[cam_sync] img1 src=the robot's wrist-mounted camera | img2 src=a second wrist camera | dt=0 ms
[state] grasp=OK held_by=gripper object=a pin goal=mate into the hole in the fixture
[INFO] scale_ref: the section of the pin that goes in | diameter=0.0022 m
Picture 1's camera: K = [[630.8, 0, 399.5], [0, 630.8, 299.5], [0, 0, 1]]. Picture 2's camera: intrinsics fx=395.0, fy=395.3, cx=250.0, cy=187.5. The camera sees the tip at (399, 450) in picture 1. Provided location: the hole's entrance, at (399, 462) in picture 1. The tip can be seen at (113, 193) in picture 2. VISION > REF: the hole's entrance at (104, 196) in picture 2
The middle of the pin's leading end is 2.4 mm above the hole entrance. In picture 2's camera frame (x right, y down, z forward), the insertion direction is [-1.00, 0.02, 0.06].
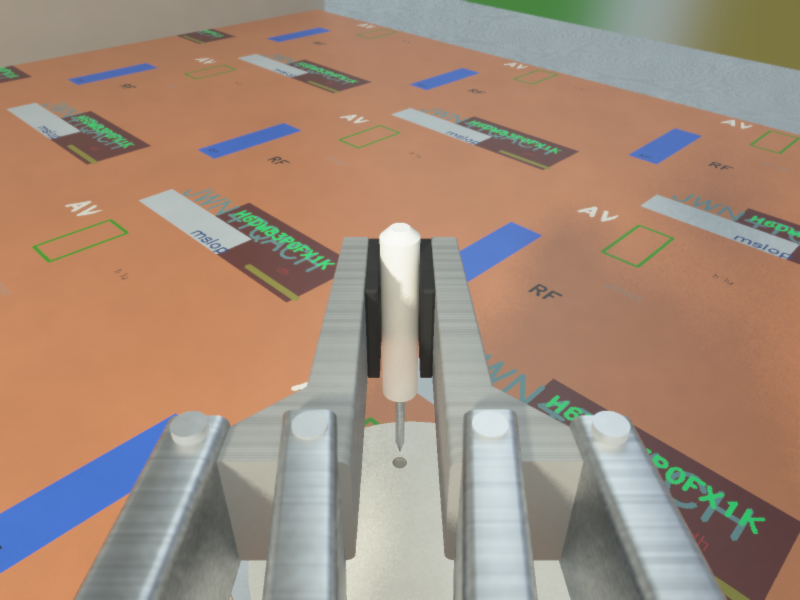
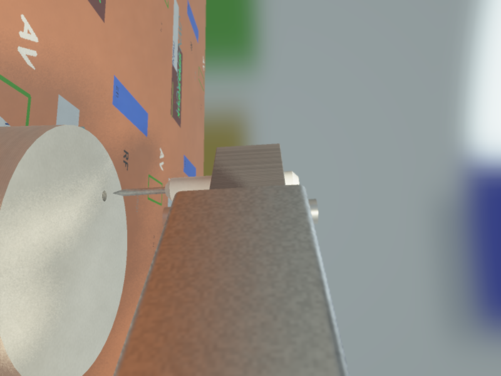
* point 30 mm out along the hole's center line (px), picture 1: (402, 370)
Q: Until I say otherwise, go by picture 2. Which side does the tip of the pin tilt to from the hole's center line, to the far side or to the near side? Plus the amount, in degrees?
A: near side, 1°
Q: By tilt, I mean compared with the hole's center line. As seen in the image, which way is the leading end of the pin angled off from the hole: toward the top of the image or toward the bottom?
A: bottom
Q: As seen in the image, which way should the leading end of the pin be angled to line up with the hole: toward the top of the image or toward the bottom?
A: top
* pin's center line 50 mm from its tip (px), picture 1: (399, 273)
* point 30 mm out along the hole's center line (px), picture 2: (196, 194)
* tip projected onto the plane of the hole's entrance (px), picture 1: (399, 457)
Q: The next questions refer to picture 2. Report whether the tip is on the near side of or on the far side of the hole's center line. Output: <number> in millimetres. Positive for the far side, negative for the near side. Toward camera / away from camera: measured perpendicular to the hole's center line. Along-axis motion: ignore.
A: 1.3
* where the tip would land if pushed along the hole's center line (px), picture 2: (106, 193)
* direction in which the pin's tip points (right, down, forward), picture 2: [-1.00, 0.06, 0.04]
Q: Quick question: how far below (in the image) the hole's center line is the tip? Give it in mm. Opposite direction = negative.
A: -0.8
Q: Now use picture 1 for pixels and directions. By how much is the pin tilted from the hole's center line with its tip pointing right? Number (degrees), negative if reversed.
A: 1
